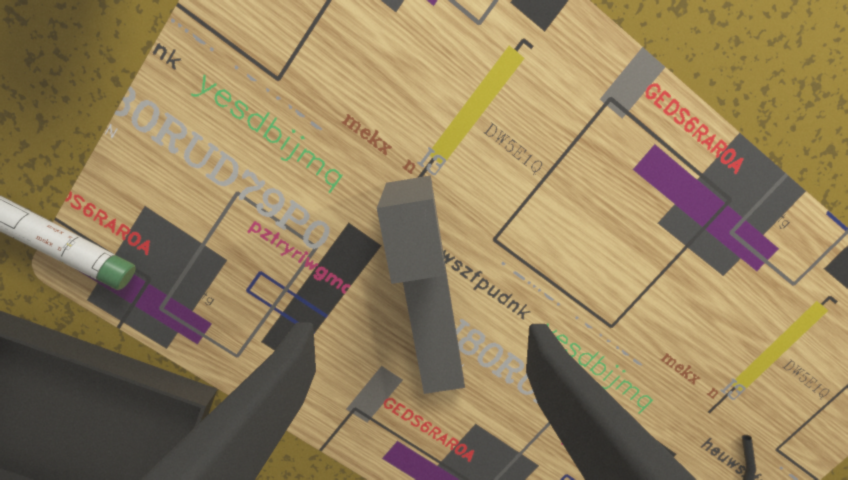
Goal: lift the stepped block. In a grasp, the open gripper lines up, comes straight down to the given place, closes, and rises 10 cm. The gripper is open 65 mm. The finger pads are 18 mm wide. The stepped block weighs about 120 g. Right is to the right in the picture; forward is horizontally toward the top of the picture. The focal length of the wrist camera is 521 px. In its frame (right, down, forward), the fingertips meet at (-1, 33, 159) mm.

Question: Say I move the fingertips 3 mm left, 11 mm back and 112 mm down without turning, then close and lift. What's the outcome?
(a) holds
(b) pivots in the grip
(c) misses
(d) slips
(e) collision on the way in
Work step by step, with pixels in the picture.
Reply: Open fingertips: (352, 262) and (478, 263)
Their height above the table: 75 mm
Way in: clear.
Between the pads: nothing. They close 3 mm short of it.
Answer: c

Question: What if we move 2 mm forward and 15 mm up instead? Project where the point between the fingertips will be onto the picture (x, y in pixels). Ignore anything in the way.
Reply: (421, 368)

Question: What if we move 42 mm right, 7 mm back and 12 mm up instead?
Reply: (567, 389)

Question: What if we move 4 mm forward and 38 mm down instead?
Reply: (421, 289)

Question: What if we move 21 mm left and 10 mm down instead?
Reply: (356, 334)

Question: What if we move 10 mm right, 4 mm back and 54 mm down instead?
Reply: (445, 294)

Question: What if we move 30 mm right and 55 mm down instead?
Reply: (494, 283)

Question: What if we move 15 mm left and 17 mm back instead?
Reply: (373, 397)
